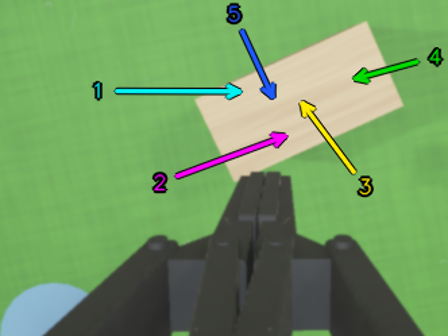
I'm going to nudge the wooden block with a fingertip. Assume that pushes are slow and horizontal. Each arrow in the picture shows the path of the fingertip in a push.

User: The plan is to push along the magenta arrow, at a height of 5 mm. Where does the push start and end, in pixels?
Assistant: From (177, 176) to (284, 136)

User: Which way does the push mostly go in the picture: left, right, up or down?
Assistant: right

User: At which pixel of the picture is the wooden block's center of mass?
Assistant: (299, 96)

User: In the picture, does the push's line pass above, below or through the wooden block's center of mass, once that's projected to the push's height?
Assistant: Below it

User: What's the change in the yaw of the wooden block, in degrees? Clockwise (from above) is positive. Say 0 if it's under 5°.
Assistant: -29
